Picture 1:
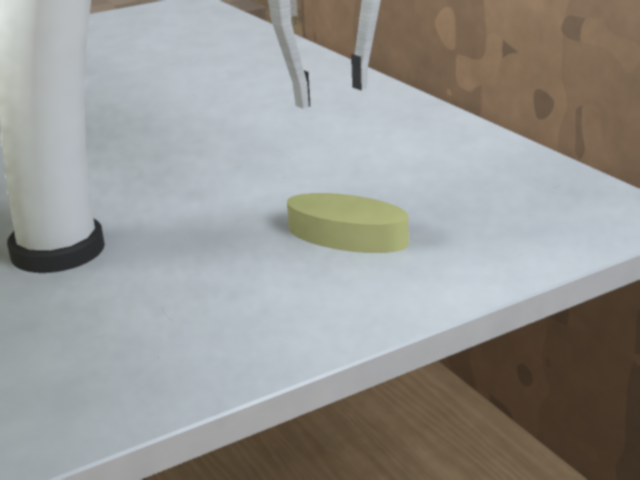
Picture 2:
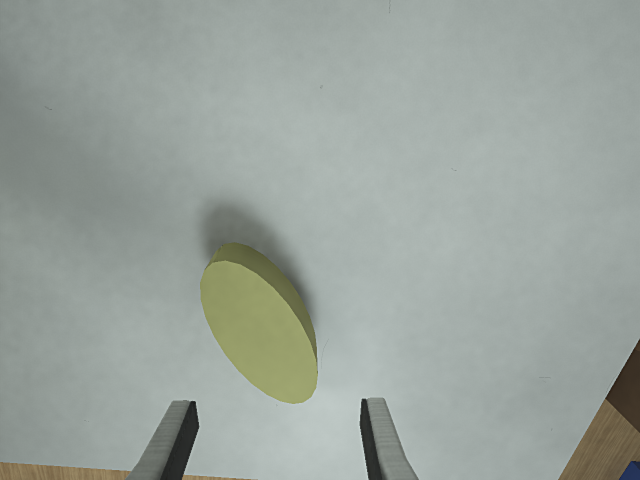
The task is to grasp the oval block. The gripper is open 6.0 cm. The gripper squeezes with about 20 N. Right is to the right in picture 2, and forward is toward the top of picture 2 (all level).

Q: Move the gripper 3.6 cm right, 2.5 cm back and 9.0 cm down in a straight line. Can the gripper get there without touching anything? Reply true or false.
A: true
